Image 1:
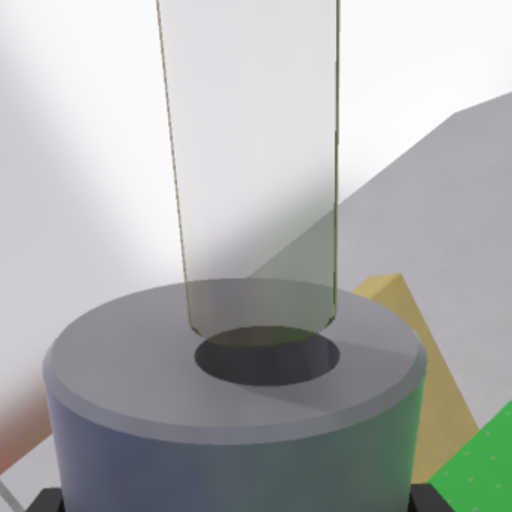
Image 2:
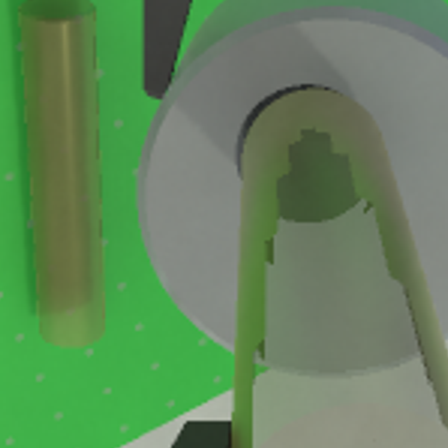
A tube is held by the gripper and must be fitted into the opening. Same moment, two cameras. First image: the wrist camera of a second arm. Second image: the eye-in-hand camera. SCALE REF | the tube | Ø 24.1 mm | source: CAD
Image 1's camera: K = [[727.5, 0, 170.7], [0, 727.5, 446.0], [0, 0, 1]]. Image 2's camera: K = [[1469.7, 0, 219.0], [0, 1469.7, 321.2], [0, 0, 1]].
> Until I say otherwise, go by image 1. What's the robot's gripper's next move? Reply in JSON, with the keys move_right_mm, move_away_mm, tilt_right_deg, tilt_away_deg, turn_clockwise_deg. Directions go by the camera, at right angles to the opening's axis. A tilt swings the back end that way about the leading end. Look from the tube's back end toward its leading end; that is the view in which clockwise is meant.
{"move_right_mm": 0.8, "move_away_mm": 1.8, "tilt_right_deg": 3, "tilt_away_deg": 1, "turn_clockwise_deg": 0}
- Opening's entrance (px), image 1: (266, 353)
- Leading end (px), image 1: (261, 319)
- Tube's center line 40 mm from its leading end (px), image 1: (249, 45)
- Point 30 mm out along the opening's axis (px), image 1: (268, 170)
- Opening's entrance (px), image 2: (306, 155)
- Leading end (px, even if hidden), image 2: (313, 157)
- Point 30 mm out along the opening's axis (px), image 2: (302, 207)
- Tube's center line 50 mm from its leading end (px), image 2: (326, 255)
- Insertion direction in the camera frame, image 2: [0.08, -0.37, 0.92]
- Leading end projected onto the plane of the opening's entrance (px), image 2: (314, 147)
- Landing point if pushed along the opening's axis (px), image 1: (261, 357)
